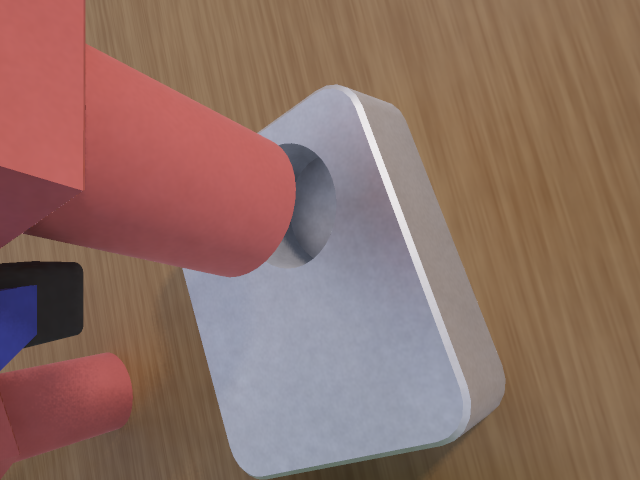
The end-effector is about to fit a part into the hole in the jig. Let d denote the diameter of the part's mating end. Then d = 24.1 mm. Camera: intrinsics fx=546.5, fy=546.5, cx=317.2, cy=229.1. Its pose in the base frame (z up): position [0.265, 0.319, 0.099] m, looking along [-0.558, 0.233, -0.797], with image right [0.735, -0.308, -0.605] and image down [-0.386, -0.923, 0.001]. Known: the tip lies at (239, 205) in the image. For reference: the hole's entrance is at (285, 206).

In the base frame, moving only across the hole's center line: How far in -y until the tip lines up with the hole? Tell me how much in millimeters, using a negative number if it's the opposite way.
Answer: -2.2
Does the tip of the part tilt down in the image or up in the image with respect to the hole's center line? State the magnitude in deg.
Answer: 13 degrees down
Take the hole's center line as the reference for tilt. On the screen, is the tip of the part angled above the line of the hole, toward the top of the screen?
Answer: No
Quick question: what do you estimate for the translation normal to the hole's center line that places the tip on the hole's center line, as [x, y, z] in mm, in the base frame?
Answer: [-3.6, 2.2, 0.0]
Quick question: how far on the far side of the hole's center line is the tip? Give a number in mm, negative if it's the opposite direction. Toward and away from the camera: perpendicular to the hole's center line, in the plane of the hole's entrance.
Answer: -4.2
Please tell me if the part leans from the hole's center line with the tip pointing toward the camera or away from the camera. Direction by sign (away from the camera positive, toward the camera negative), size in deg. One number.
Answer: -1
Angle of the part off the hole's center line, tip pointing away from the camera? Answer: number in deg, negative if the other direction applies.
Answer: -1
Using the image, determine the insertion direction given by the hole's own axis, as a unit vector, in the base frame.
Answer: [0.00, 0.00, -1.00]
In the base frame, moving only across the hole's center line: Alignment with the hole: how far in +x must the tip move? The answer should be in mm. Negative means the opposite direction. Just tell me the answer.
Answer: -3.6
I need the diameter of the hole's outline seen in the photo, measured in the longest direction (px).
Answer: 125
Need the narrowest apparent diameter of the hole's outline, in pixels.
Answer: 95
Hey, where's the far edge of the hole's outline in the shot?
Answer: (241, 203)
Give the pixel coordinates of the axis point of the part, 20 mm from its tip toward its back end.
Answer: (137, 169)
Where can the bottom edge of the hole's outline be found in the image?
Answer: (282, 268)
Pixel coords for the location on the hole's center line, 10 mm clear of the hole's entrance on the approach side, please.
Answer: (249, 204)
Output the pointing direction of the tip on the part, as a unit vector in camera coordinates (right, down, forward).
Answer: [0.60, 0.22, 0.77]
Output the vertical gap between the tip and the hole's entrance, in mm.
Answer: 16.5
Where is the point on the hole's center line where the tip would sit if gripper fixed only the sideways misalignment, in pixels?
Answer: (222, 202)
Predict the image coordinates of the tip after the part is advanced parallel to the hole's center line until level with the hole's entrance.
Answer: (301, 208)
